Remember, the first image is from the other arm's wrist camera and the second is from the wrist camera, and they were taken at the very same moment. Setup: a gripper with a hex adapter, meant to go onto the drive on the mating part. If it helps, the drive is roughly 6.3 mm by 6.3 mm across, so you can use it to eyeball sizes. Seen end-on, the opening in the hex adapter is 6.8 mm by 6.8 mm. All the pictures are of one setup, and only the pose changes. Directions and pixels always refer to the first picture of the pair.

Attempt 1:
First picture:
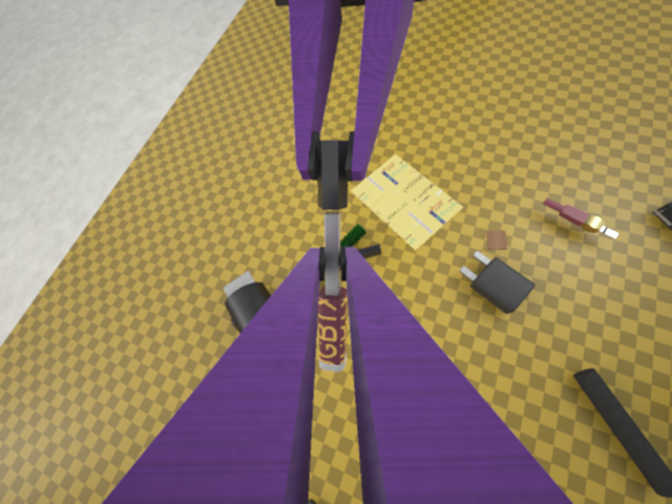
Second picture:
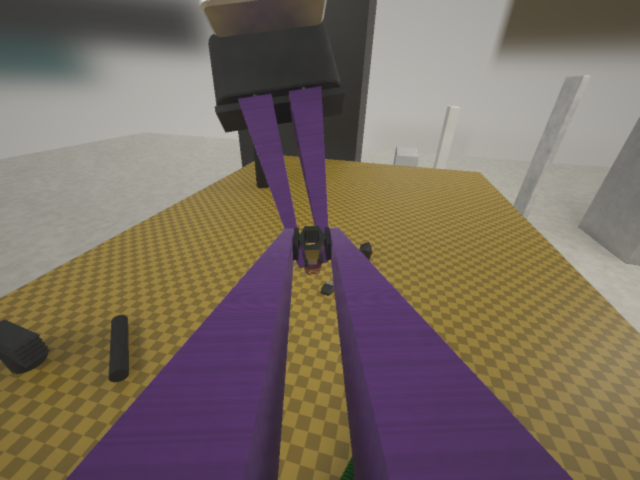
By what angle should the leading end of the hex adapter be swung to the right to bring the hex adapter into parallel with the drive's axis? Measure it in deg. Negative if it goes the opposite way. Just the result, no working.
0.0
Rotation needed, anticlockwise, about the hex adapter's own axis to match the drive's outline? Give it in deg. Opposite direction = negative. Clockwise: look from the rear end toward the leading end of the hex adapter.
0.0
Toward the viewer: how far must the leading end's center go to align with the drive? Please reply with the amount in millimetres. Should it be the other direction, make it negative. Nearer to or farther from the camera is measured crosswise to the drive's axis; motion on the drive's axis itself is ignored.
0.0
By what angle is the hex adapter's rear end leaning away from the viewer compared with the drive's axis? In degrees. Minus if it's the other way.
0.0
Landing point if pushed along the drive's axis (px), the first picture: [332, 212]
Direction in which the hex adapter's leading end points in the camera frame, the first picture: [0.00, 0.93, 0.38]

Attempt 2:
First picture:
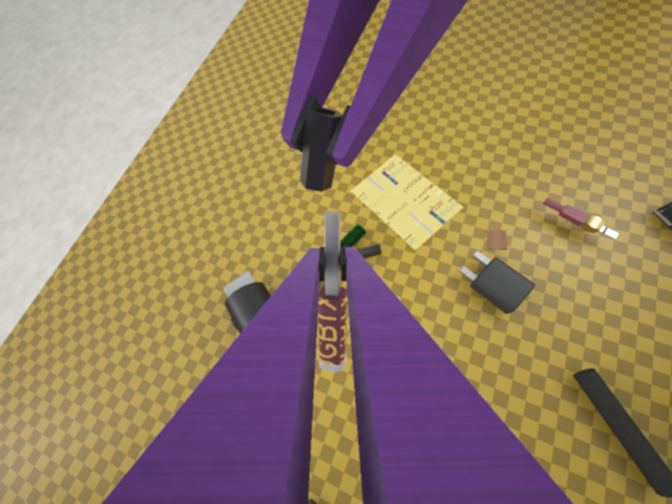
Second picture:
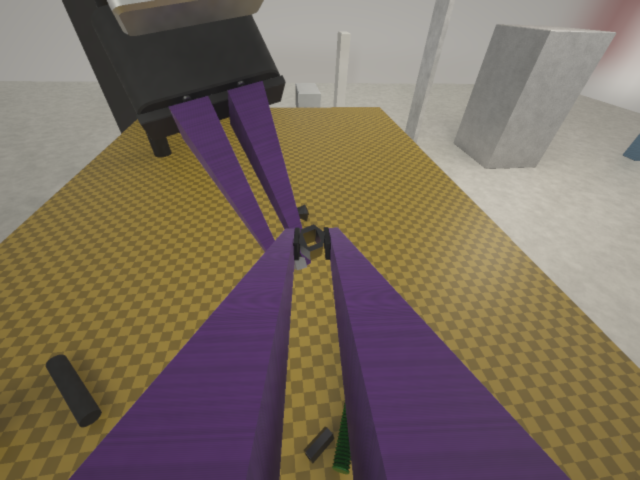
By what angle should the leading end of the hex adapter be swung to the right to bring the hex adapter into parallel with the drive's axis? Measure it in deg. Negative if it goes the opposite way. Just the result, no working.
9.0
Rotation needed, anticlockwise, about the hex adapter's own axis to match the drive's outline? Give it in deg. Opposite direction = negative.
-5.0
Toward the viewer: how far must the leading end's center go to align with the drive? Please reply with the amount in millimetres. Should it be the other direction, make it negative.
-6.2
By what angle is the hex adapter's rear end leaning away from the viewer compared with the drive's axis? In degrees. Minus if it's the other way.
-16.0
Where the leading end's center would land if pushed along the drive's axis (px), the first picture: [316, 216]
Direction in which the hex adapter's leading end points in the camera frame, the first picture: [-0.17, 0.78, 0.61]

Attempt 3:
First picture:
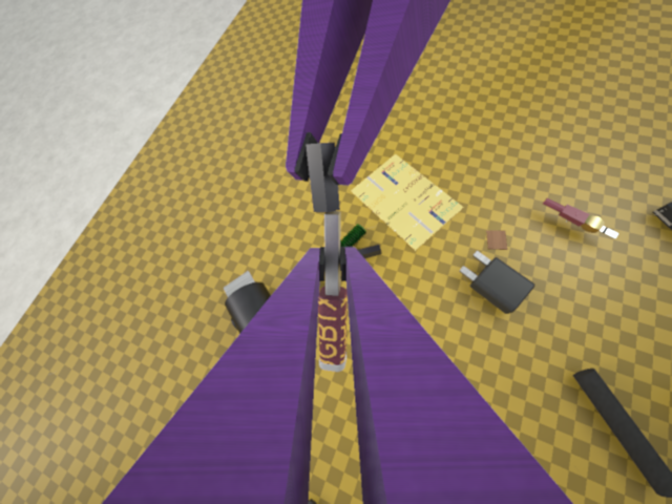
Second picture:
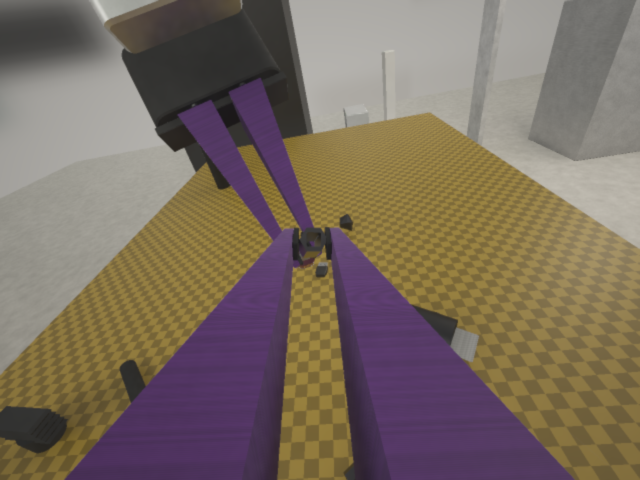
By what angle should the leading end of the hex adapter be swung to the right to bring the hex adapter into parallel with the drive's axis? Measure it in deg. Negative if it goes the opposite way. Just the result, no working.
-4.6
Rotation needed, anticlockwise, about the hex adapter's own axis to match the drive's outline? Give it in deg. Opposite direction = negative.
17.5
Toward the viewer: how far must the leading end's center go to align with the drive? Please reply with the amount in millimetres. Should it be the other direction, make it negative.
0.3
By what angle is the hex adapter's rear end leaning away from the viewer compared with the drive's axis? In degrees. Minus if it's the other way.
1.0
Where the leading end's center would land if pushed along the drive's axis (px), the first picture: [326, 212]
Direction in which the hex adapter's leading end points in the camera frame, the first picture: [0.08, 0.93, 0.36]

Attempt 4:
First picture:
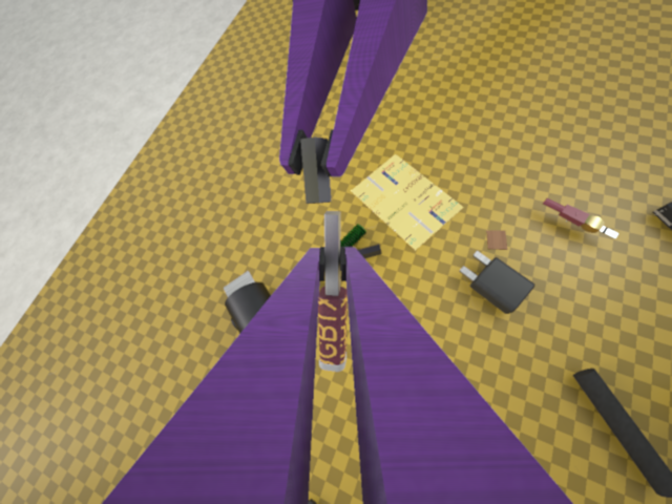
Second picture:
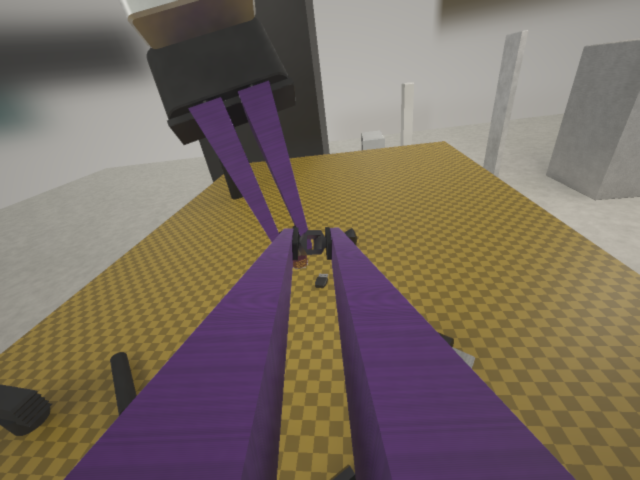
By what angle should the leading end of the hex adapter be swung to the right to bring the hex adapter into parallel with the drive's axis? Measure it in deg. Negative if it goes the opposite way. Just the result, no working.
-3.2
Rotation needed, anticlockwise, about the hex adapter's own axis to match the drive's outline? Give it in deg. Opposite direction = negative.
12.3
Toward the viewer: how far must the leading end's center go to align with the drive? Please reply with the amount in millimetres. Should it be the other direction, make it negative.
7.2
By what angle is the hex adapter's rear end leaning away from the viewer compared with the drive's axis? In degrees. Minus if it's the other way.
11.1
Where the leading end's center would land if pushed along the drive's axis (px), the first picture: [318, 209]
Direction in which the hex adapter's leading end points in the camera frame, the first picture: [0.06, 0.98, 0.20]

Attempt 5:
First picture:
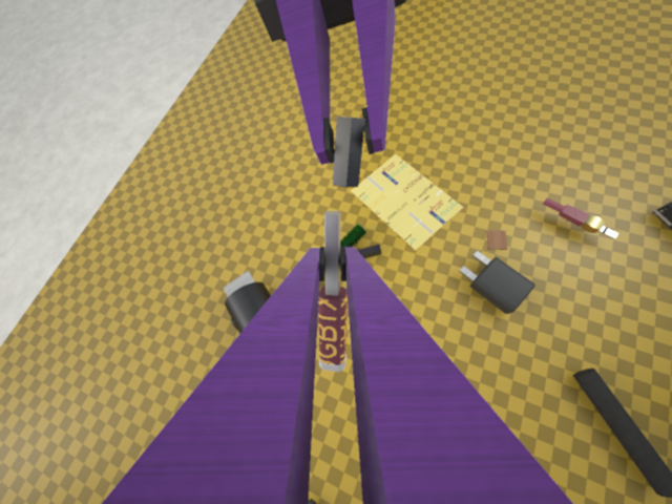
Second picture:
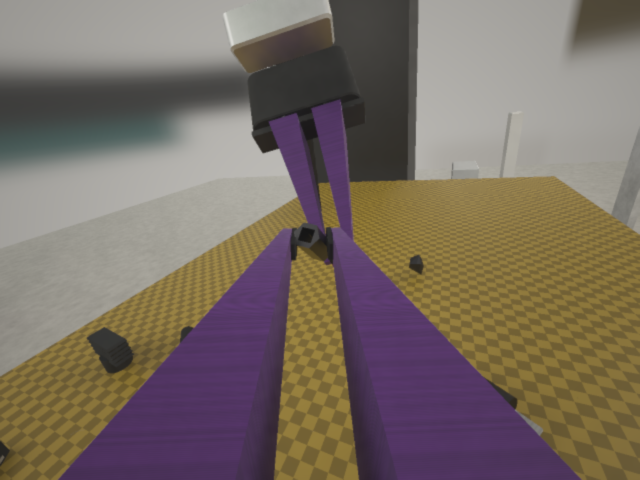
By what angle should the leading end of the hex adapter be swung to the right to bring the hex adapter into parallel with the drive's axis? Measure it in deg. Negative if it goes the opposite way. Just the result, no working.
3.9
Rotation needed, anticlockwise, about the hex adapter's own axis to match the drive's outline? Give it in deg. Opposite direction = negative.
19.6
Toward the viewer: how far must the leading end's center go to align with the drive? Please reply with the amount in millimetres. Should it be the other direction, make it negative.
7.0
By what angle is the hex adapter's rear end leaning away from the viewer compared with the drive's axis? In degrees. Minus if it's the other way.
-0.3
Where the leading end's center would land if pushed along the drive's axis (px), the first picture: [344, 209]
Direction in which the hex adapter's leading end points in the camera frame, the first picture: [-0.07, 0.92, 0.38]

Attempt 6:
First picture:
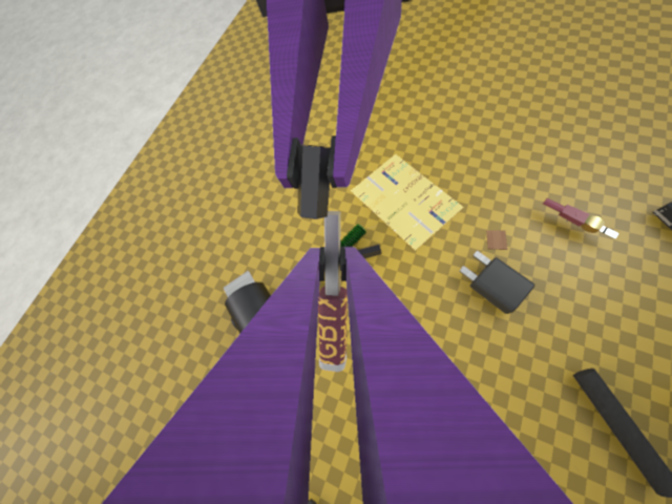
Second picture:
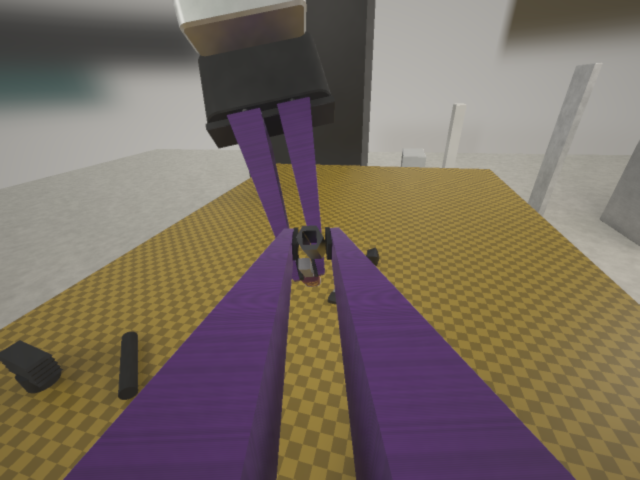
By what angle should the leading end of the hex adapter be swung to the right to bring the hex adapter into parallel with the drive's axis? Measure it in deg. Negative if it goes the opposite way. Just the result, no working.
4.5
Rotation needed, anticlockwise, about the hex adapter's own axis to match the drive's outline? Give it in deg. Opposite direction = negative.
2.0
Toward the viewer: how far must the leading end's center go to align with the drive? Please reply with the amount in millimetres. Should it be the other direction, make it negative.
-6.1
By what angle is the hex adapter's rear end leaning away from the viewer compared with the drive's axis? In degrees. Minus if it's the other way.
-0.4
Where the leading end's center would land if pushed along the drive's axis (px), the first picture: [312, 216]
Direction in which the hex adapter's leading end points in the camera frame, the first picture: [-0.08, 0.92, 0.38]
